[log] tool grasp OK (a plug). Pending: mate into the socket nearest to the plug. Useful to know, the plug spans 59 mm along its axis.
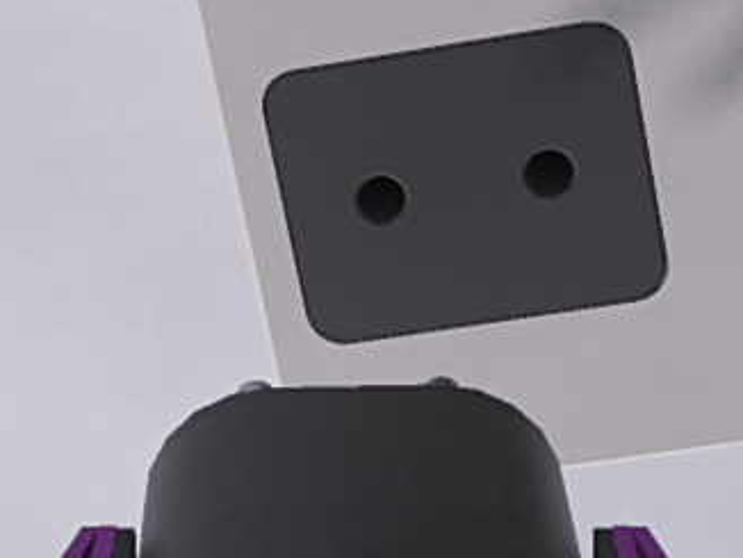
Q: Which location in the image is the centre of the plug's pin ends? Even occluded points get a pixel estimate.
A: [348, 394]
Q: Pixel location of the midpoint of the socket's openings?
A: [465, 186]
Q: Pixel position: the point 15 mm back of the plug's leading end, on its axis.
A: [353, 474]
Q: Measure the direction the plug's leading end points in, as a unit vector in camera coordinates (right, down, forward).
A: [-0.04, -0.29, 0.96]
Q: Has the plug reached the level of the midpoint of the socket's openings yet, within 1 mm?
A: No
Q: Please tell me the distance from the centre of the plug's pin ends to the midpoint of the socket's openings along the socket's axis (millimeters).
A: 22.2 mm
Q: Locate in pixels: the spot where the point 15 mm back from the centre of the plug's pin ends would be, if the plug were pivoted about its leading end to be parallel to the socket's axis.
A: [335, 465]
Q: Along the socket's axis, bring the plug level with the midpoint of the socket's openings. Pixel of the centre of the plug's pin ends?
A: [365, 305]
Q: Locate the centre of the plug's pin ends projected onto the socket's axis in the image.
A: [458, 265]
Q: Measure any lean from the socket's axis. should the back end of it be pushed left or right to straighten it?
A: left
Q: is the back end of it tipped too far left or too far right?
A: right
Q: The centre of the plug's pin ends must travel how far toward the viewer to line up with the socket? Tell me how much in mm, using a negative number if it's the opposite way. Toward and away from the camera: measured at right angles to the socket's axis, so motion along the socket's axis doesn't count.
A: 15.8
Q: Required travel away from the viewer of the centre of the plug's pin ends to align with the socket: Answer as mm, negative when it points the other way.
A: -15.8
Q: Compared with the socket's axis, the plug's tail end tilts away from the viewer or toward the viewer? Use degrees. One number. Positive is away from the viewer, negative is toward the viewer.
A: 3
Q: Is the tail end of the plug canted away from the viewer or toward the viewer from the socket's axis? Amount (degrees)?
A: Away, 3°
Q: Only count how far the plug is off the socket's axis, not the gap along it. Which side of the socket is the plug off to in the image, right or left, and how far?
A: Left, 9.3 mm
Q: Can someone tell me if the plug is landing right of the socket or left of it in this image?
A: It's landing left of it.
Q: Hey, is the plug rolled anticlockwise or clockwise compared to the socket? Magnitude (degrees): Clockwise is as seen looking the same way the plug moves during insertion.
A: Clockwise, 11°
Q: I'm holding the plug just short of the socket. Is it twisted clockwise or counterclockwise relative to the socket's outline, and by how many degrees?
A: Clockwise, 11 degrees.
